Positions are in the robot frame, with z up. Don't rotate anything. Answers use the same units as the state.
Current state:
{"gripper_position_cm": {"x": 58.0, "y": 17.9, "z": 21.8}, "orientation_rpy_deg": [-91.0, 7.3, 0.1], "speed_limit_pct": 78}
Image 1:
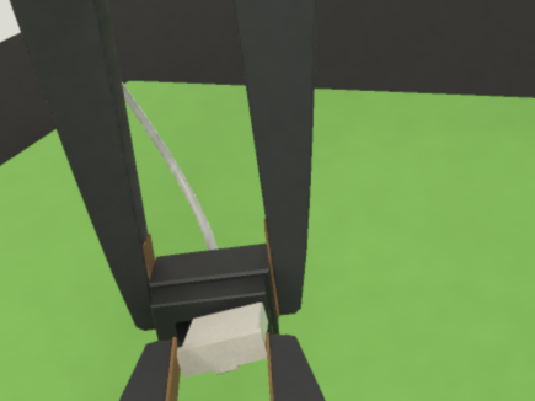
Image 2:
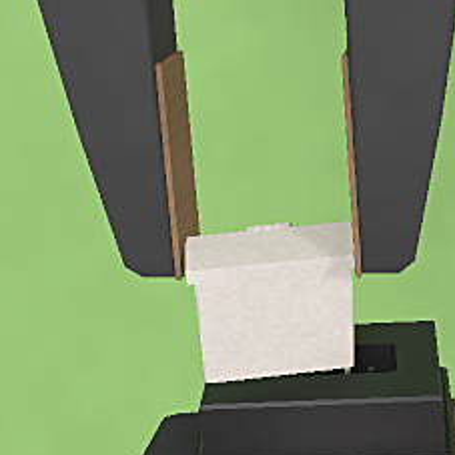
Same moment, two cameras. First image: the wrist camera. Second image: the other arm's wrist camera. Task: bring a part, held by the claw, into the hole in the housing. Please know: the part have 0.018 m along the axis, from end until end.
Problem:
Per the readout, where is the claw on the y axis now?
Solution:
17.9
